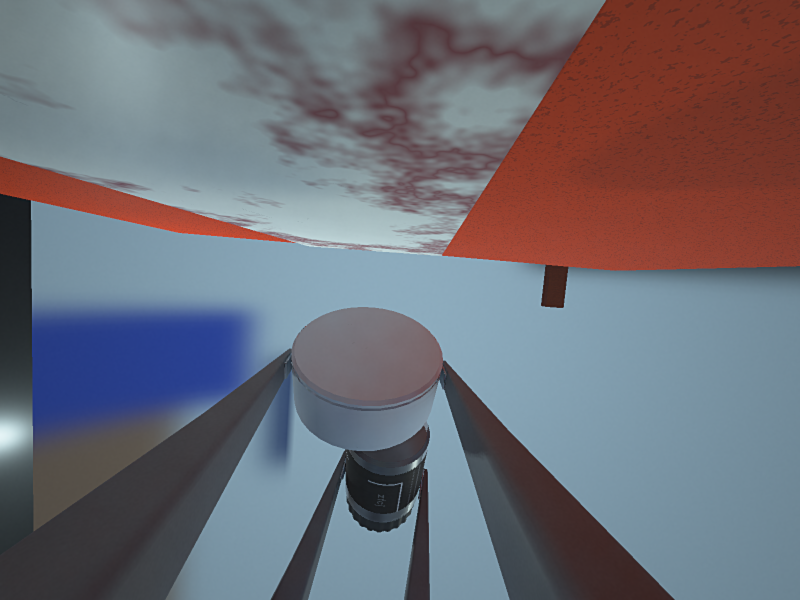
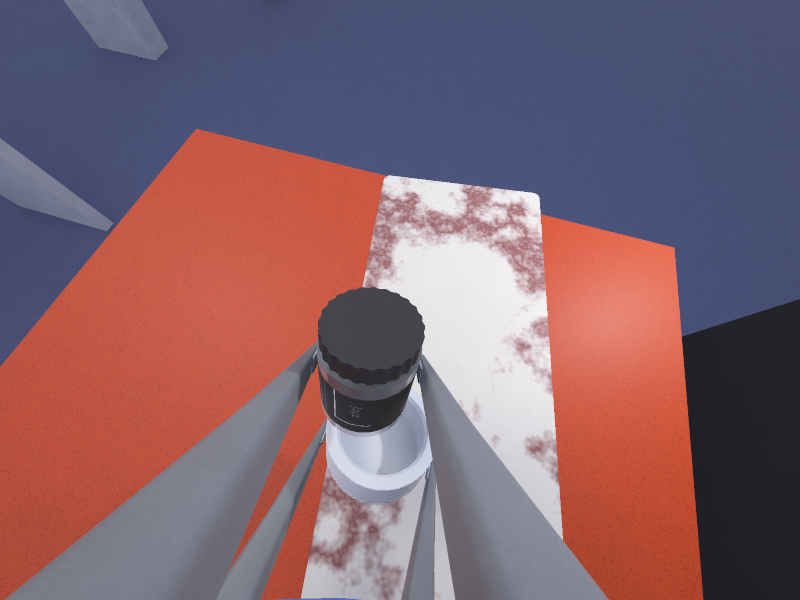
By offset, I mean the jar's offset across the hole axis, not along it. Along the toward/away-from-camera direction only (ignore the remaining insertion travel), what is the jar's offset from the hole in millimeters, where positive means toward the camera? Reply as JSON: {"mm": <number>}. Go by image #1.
{"mm": -1.3}
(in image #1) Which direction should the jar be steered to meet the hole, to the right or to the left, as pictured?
It should be steered to the left.
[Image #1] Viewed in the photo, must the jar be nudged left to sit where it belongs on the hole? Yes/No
Yes
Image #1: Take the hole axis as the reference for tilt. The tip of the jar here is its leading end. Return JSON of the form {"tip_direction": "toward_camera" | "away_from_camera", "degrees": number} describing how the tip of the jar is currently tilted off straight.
{"tip_direction": "away_from_camera", "degrees": 3}
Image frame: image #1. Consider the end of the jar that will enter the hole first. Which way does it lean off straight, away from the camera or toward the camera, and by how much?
Away from the camera, 3°
